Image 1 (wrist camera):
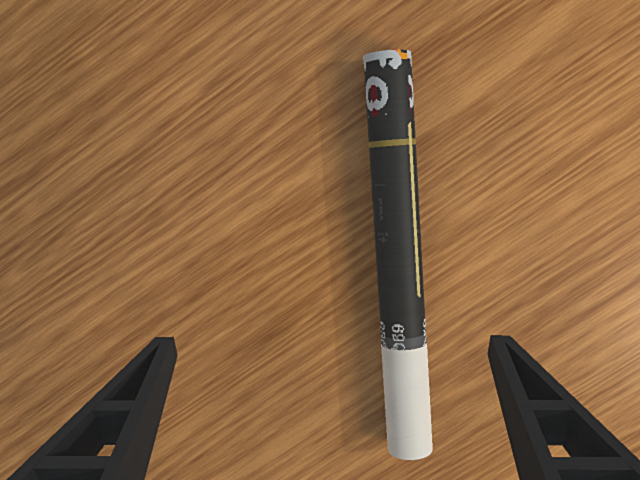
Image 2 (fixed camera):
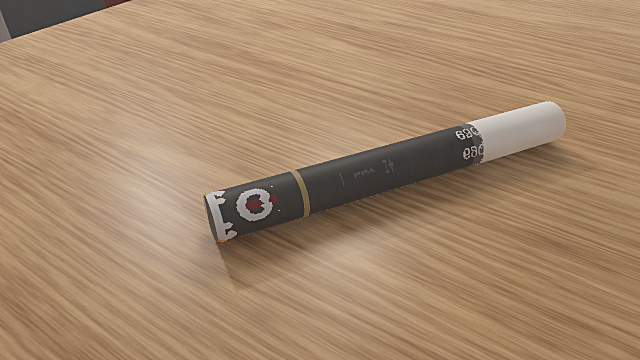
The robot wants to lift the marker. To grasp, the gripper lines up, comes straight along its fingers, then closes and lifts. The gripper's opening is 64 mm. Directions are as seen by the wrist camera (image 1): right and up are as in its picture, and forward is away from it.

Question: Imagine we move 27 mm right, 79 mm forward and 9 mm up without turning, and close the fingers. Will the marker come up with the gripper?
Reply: No.

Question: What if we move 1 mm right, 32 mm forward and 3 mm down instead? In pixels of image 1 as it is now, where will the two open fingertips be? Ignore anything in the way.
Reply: (208, 335) and (457, 333)

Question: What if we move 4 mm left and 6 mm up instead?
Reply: (155, 316) and (467, 314)
